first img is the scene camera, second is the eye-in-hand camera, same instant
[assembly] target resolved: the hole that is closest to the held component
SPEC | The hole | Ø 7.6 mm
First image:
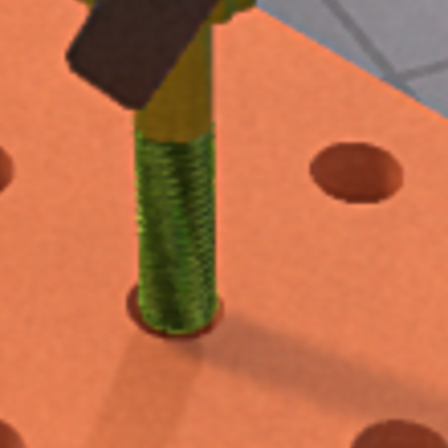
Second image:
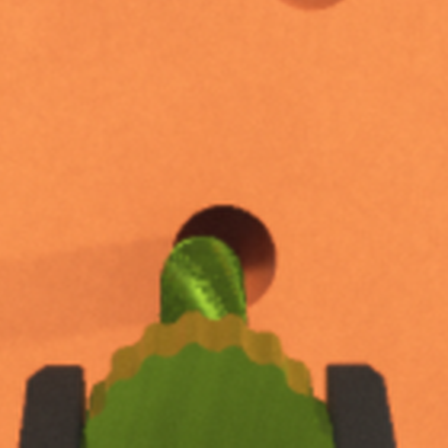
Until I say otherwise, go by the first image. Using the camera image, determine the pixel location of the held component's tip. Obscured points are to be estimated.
[178, 310]
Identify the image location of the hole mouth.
[174, 306]
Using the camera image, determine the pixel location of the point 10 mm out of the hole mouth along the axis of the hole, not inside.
[185, 210]
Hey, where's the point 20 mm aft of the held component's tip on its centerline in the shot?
[173, 103]
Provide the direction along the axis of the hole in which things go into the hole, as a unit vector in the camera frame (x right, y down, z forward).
[0.02, 0.71, 0.70]
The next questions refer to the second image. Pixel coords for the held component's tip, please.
[202, 278]
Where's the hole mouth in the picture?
[224, 258]
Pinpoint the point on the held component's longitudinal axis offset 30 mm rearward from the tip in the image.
[206, 435]
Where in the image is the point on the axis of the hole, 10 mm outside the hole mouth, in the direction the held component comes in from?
[227, 318]
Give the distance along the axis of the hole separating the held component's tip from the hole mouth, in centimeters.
0.1 cm
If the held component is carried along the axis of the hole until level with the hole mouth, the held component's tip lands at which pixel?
[202, 271]
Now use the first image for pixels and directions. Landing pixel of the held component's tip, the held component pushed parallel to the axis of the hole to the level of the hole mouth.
[176, 322]
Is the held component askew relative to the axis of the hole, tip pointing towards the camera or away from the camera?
towards
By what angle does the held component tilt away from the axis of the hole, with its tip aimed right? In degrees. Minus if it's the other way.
6
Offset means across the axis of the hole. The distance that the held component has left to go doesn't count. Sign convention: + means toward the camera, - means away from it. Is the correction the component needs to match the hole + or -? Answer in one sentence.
The correction is -.
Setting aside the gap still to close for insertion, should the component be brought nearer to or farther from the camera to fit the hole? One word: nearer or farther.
farther
